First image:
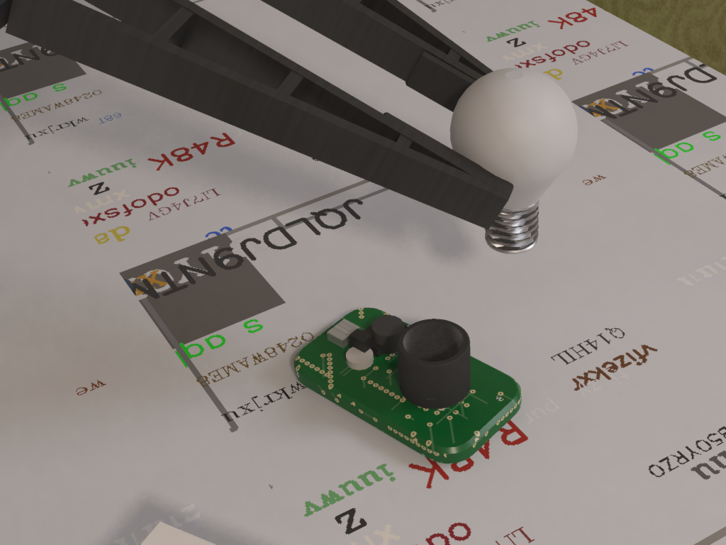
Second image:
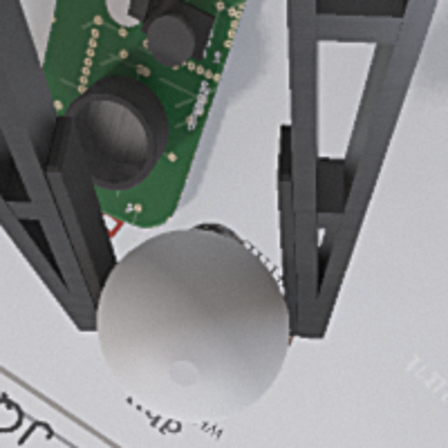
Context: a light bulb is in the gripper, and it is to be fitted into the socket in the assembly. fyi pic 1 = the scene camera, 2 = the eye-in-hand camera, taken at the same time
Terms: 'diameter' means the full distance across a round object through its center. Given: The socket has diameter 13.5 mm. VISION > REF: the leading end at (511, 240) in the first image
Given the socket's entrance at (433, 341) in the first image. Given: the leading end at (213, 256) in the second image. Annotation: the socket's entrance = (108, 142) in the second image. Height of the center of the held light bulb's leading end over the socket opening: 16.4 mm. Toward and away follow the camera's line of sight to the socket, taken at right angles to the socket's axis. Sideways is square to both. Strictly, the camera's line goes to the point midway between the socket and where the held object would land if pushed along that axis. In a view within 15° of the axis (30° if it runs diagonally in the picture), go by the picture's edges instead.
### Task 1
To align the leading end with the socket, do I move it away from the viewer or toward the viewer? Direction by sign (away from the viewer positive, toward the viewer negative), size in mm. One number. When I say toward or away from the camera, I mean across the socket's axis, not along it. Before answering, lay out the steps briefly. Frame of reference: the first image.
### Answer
The first image: leading end at (511, 240), socket at (433, 341)
The second image: leading end at (213, 256), socket at (108, 142)
Let g be the gap along the axis, d the offset away from the first image's camera, and s the offset to the right in the first image
s ≈ 17.7 mm
In the first image it looks 21.7 mm out along the axis: 0.75 g + 0.66 d - 0.03 s = 21.7
In the second image it looks 1.4 mm out along the axis: 0.34 g - 0.82 d + 0.46 s = 1.4
Solving: g = 16.4 mm, d = 15.0 mm
=> -15.0

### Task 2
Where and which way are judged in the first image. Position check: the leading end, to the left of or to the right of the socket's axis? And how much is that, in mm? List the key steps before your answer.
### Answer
Leading end at (511, 240), socket at (433, 341)
Gap along the axis ≈ 16.4 mm
Pushed straight in, it lands at (510, 297)
Its miss has a component of 78.3 px to the right
Scale that way ≈ 4.43 px/mm
Offset = 78.3 / 4.43 = 17.7 mm
=> 17.7 mm right

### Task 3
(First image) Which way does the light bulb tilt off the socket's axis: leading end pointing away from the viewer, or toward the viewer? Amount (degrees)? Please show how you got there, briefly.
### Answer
Leading end at (511, 240)
30 mm back along its center line: (513, 121)
If it were straight, that would be at (512, 123)
The difference has a component of 2.5 px away from the viewer
At about 2.5 px/mm, that's 2.5 / 2.5 = 1.0 mm
Its back end leans asin(1.0 / 30) = 2° that way, so its leading end points toward the viewer
=> 2° toward

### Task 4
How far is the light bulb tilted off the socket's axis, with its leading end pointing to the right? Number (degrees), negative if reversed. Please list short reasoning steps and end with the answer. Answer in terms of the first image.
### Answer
Leading end at (511, 240)
30 mm back along its center line: (513, 121)
If it were straight, that would be at (512, 123)
The difference has a component of 1.3 px to the right
At about 4.85 px/mm, that's 1.3 / 4.85 = 0.3 mm
Its back end leans asin(0.3 / 30) = 1° that way, so its leading end points to the left
=> -1
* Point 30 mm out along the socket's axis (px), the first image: (428, 232)
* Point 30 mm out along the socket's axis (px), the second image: (61, 197)
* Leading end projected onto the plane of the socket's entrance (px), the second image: (224, 222)

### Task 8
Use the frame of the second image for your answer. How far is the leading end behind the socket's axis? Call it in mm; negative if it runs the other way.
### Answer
0.3
